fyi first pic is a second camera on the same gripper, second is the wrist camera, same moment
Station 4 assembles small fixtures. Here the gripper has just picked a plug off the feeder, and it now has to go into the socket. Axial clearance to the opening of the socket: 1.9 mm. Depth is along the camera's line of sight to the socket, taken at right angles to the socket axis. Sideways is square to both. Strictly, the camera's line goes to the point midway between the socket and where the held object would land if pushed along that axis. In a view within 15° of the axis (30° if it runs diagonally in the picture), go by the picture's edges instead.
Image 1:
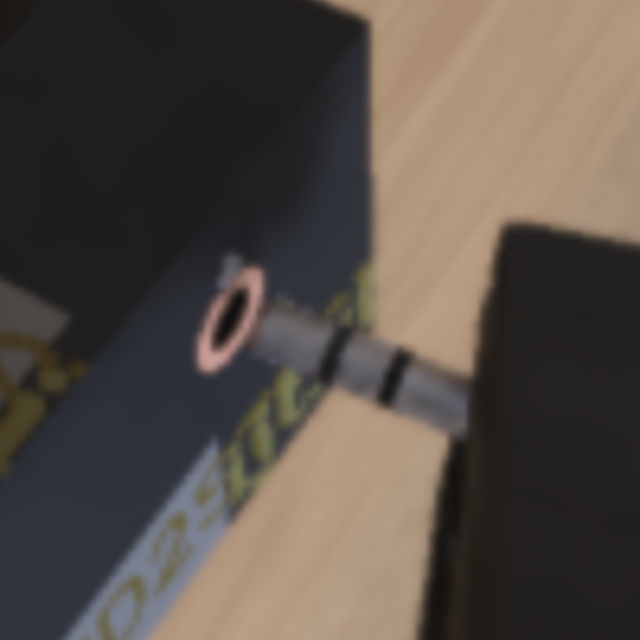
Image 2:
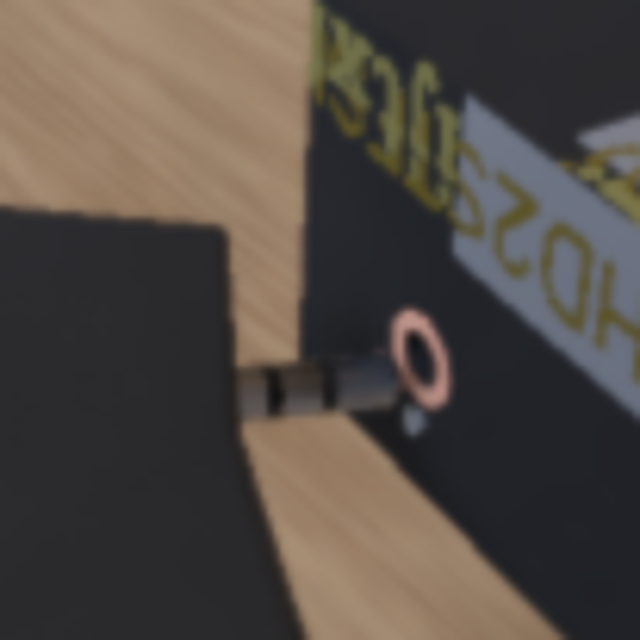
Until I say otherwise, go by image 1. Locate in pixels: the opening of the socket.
(230, 318)
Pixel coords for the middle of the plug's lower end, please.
(258, 322)
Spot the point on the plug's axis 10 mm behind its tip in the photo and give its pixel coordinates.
(426, 391)
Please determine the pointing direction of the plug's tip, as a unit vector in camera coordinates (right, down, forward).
[-0.92, -0.38, 0.09]
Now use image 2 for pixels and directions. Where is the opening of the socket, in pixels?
(421, 358)
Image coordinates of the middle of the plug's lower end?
(392, 378)
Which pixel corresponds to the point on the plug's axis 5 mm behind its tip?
(316, 386)
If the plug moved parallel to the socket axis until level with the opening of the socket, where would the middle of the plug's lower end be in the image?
(419, 369)
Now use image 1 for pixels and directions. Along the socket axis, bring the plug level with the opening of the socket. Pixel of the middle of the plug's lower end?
(230, 307)
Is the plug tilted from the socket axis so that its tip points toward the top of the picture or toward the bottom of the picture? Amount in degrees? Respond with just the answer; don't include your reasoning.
5° down
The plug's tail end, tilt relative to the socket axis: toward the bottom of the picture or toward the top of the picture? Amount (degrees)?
5° up
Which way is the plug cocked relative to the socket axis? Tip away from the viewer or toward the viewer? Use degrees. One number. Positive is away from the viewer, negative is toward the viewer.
-10
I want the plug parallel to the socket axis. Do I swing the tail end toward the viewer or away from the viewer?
Toward
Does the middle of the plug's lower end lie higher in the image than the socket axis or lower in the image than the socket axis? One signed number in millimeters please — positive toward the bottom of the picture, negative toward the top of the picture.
-1
